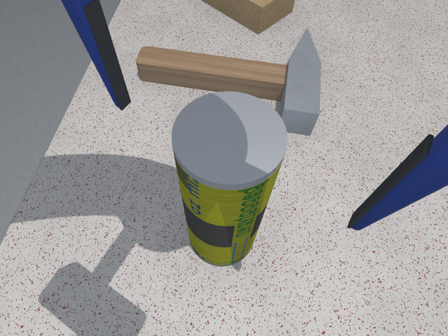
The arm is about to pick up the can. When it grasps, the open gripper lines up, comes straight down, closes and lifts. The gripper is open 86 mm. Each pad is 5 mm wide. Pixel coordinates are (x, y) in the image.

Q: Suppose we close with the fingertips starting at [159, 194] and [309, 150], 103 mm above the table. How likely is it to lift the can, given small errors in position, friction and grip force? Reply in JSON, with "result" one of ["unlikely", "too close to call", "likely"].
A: {"result": "likely"}
